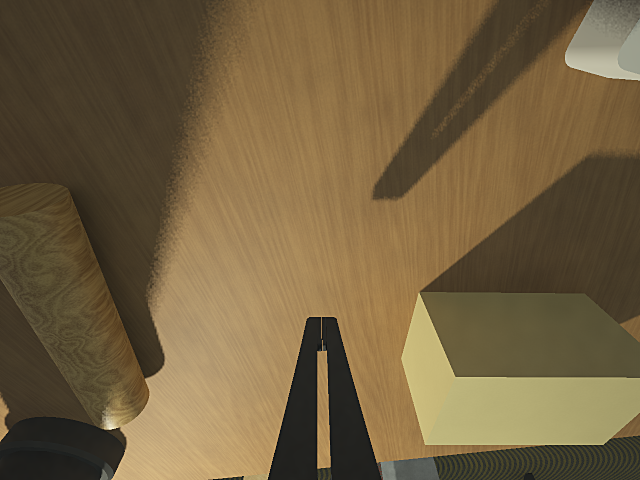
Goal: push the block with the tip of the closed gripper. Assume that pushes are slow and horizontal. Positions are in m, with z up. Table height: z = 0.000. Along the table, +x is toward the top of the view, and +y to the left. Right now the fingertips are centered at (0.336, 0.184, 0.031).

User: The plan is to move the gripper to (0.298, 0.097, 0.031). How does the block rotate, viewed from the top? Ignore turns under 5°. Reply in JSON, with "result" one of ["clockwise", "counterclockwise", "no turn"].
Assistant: {"result": "no turn"}

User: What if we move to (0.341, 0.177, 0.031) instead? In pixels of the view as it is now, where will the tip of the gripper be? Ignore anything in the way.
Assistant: (337, 312)

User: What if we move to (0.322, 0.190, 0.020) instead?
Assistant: (309, 322)

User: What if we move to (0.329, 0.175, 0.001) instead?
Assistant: (337, 286)

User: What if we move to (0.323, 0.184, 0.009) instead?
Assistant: (321, 304)

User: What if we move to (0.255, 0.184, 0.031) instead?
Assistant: (321, 414)

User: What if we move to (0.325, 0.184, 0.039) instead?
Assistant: (321, 351)
